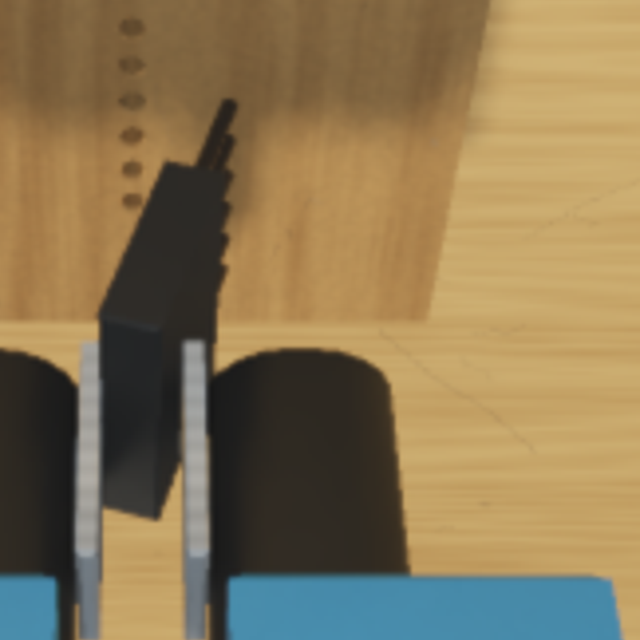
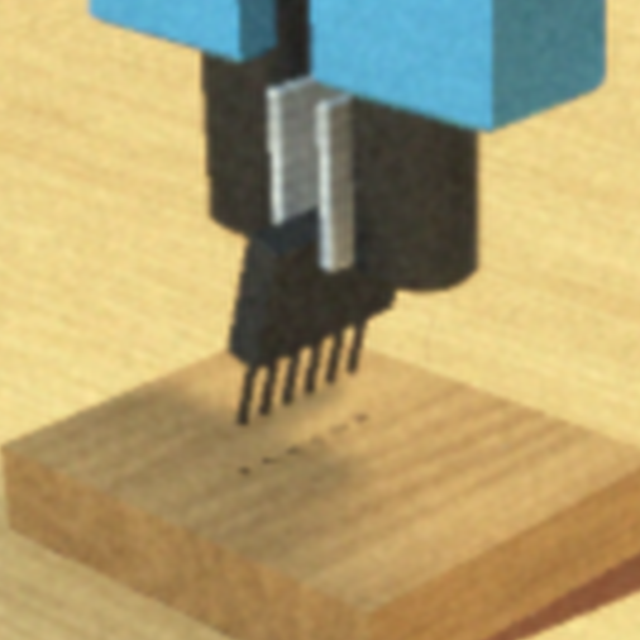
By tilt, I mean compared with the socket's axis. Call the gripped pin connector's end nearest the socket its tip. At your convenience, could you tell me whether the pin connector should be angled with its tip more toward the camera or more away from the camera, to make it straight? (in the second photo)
Toward
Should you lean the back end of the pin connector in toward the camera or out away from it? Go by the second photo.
away
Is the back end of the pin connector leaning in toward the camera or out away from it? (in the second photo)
toward
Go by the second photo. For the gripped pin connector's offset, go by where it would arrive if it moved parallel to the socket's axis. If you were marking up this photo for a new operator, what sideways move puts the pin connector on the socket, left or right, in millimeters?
Right, 0.7 mm
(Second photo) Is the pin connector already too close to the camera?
No
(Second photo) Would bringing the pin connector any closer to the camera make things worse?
No
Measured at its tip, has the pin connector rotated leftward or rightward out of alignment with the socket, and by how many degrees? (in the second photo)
Leftward, 11°
